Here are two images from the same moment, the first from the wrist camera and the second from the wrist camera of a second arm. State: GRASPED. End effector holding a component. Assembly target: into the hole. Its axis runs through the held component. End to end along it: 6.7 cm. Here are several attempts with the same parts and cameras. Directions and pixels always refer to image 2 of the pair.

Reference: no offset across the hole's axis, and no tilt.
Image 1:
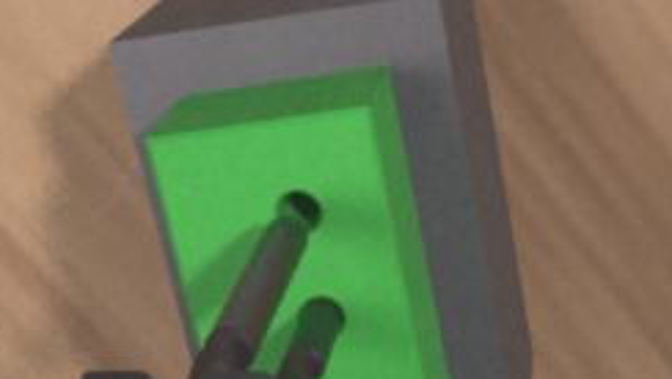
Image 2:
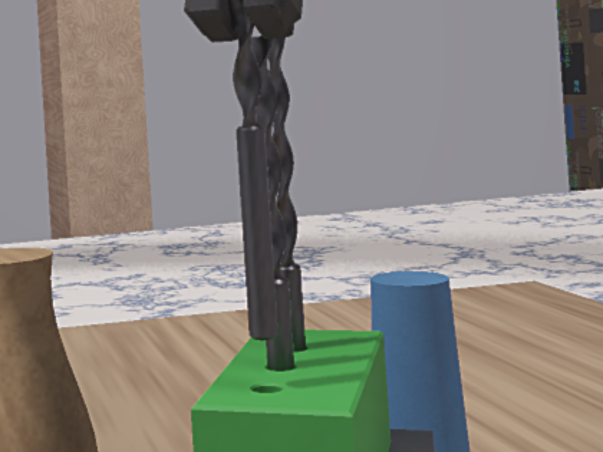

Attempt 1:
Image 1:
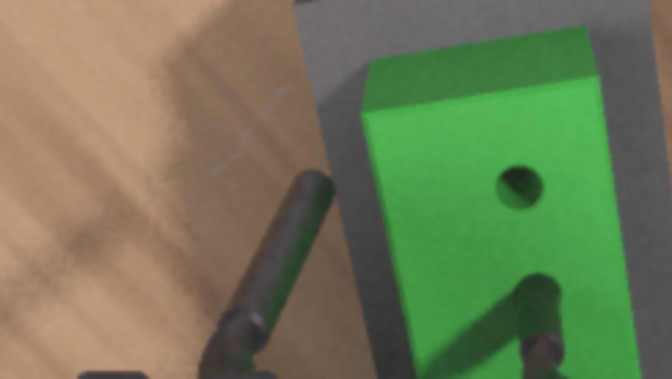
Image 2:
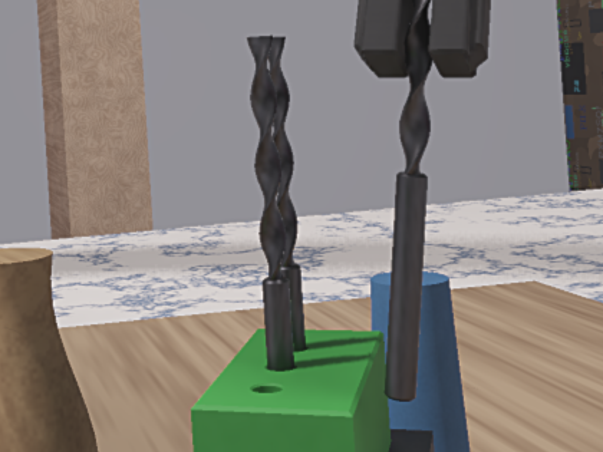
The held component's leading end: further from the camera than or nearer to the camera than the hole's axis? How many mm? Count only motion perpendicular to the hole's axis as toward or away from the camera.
nearer, 6 mm
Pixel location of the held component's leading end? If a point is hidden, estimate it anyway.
(399, 397)
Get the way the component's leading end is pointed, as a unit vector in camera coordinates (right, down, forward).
[-0.05, 1.00, 0.00]

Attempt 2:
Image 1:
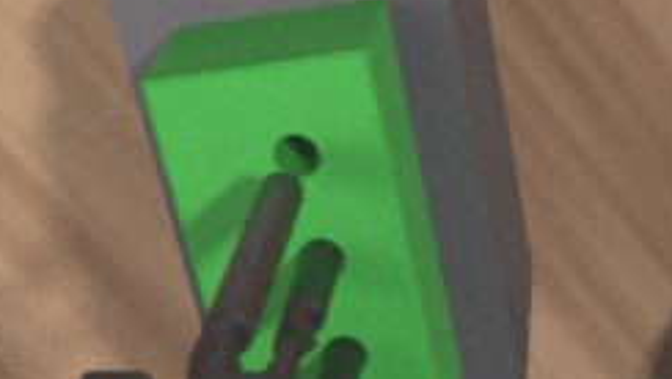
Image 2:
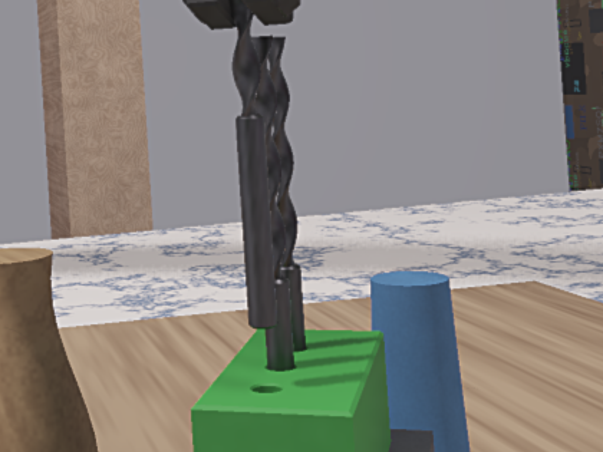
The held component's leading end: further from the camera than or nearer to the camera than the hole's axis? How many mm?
0 mm
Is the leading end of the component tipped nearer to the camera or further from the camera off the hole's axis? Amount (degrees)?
0°
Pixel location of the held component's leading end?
(263, 326)
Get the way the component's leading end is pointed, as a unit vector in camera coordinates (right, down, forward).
[0.06, 1.00, -0.02]

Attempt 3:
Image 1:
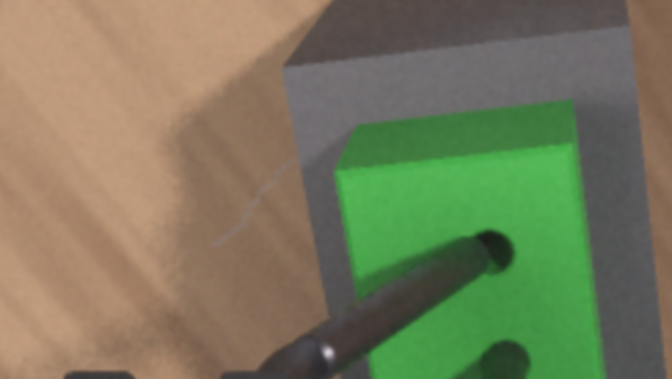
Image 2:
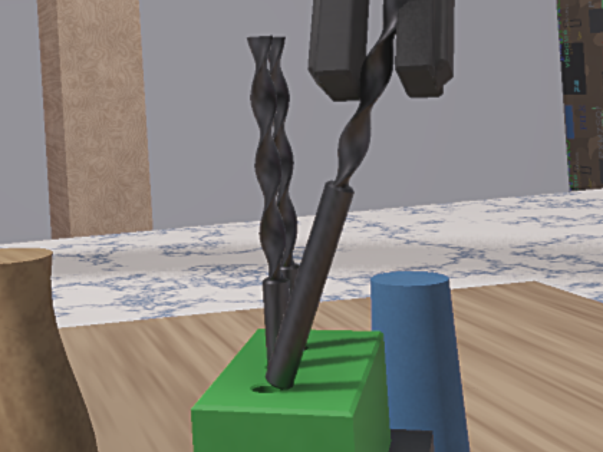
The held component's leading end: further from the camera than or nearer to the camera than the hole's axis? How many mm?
nearer, 1 mm
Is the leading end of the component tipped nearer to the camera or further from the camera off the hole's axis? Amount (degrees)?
further, 8°
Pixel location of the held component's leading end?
(278, 383)
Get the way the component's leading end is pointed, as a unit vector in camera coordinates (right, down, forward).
[-0.26, 0.95, 0.16]

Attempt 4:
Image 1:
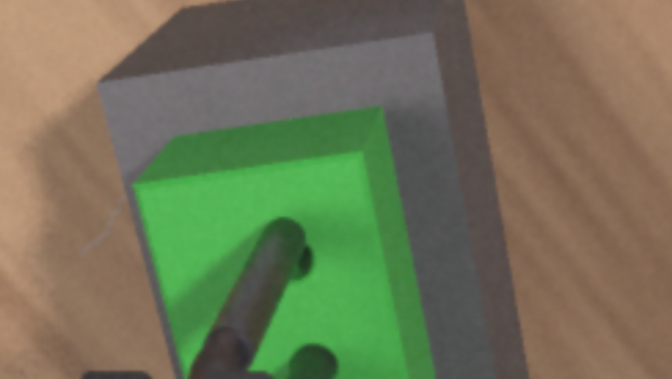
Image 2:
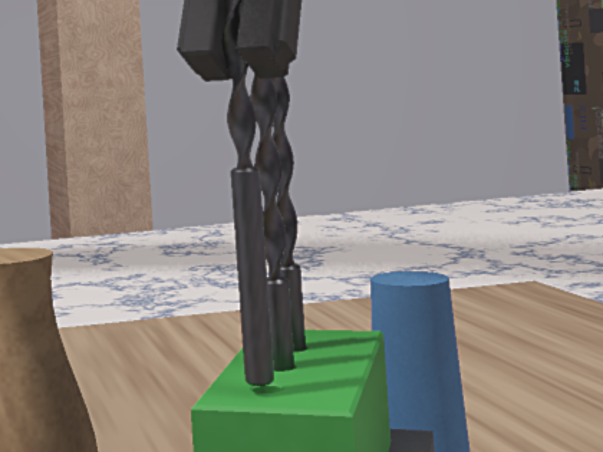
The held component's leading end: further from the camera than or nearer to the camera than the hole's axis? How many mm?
nearer, 3 mm
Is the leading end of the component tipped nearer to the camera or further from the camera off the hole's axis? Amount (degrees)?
0°
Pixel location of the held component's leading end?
(259, 382)
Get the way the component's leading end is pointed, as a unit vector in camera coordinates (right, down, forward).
[0.07, 1.00, -0.02]
